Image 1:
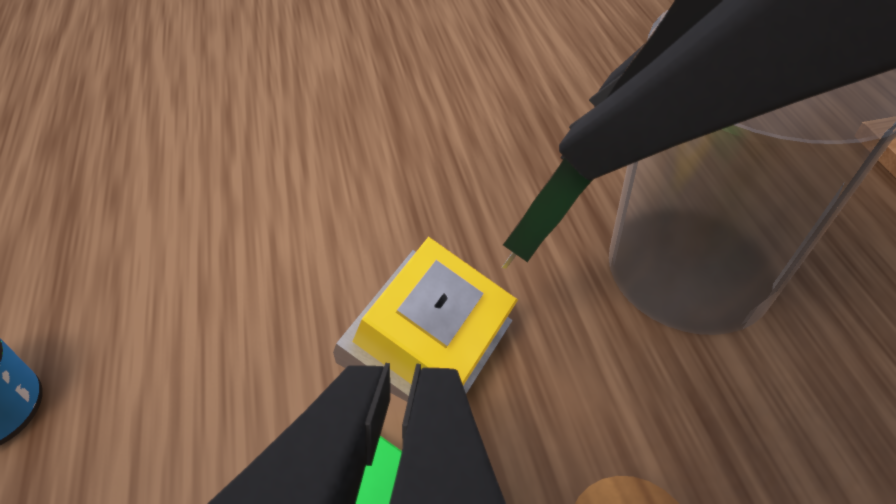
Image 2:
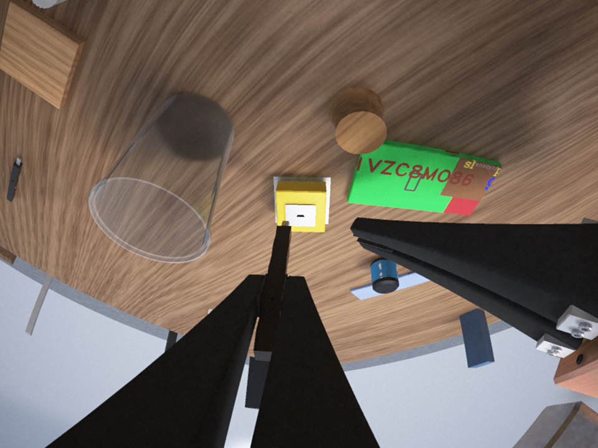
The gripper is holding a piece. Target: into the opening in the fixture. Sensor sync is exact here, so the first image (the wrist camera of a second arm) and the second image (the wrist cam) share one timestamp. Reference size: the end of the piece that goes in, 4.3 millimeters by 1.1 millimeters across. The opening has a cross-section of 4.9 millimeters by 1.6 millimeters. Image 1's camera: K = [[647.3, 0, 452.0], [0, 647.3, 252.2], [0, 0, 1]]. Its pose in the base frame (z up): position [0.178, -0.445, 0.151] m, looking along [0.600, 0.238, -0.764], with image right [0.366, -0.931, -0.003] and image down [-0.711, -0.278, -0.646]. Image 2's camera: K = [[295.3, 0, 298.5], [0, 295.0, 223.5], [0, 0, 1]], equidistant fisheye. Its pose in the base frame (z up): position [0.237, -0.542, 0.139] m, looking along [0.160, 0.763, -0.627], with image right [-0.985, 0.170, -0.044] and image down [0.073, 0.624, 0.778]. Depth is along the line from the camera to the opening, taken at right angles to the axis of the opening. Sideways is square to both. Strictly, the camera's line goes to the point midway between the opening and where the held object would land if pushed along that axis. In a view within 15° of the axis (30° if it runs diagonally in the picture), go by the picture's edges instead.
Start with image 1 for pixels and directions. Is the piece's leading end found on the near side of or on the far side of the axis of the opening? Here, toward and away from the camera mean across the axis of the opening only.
Far side
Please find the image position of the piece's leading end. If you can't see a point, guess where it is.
(507, 262)
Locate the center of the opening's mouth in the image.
(441, 301)
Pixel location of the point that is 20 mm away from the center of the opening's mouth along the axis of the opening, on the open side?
(465, 263)
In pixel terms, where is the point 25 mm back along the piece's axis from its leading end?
(552, 202)
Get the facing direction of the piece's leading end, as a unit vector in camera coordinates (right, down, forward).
[-0.28, 0.48, 0.83]
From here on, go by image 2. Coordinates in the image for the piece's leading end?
(285, 221)
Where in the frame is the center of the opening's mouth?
(300, 215)
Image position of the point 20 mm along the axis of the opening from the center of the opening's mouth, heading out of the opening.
(299, 234)
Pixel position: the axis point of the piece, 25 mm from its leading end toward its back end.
(281, 249)
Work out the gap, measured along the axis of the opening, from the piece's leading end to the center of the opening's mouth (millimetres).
19 mm
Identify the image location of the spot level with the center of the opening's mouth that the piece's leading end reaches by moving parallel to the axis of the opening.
(288, 204)
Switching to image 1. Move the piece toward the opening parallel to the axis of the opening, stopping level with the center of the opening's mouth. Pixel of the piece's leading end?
(480, 298)
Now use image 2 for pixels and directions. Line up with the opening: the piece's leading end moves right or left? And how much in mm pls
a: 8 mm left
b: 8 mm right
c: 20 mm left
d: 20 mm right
b
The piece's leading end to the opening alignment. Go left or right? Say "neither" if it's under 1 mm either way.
Right
